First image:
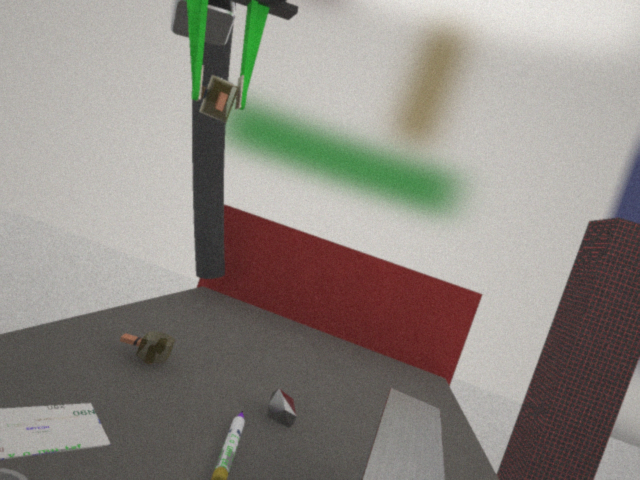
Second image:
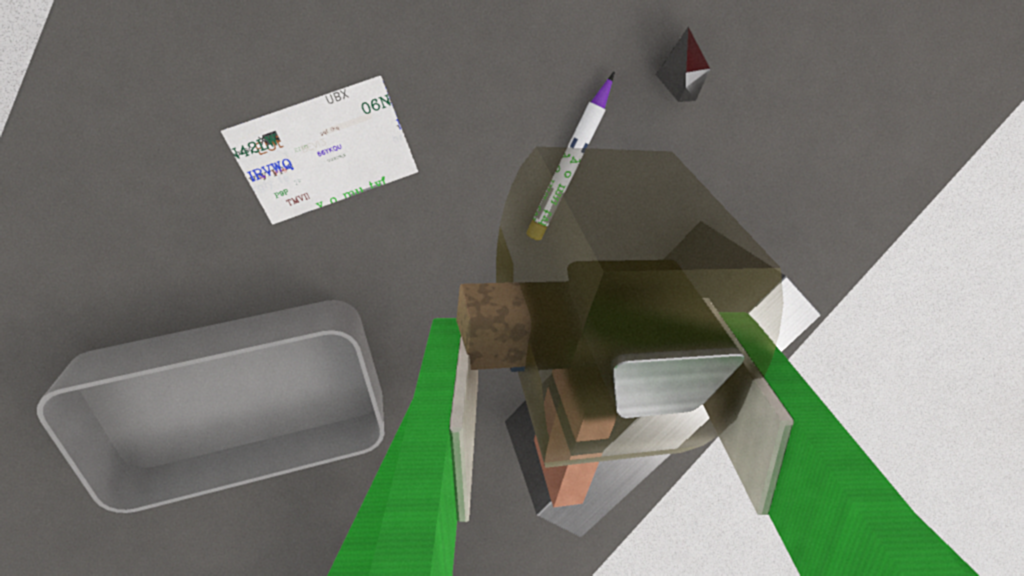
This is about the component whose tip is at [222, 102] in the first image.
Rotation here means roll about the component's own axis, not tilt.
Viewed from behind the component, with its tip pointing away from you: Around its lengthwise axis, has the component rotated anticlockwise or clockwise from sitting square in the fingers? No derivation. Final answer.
anticlockwise

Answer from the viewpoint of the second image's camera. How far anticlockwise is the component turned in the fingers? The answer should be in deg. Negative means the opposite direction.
11
